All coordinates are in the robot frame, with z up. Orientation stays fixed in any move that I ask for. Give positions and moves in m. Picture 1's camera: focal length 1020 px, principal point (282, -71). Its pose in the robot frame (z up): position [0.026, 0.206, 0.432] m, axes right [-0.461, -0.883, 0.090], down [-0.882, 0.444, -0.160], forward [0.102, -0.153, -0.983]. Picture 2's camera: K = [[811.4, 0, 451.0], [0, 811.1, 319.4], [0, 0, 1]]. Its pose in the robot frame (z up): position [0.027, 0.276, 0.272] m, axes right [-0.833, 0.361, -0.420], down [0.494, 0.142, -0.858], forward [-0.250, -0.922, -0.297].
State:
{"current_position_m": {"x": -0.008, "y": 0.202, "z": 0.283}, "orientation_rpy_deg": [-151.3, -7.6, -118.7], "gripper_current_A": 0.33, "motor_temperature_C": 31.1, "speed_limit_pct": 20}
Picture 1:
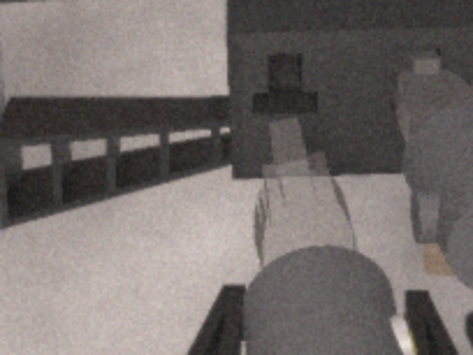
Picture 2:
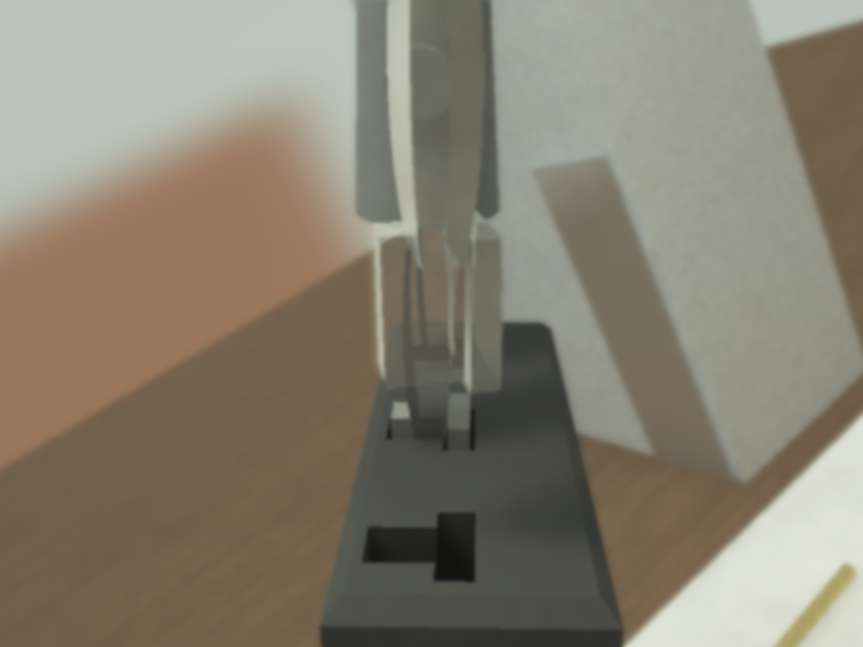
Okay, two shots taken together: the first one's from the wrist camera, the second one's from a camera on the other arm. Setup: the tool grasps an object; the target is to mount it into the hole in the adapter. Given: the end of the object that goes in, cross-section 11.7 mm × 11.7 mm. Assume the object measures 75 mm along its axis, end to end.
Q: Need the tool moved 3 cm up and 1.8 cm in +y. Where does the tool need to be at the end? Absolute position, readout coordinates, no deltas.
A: {"x": -0.008, "y": 0.220, "z": 0.313}
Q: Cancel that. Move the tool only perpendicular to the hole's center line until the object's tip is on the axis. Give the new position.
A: {"x": -0.007, "y": 0.200, "z": 0.284}
